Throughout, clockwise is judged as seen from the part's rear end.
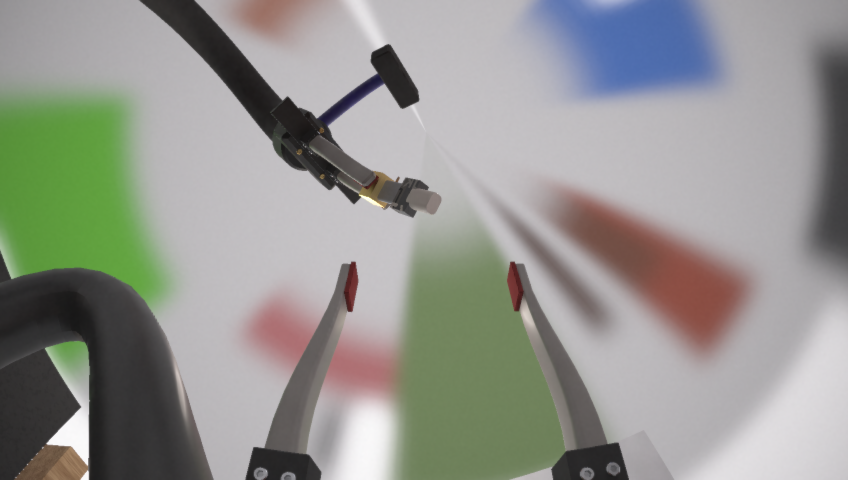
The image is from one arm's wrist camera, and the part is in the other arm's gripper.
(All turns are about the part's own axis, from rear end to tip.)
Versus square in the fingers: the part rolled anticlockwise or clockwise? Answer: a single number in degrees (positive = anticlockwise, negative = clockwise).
-13
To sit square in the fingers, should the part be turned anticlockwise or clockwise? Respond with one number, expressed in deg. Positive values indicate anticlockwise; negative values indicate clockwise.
13
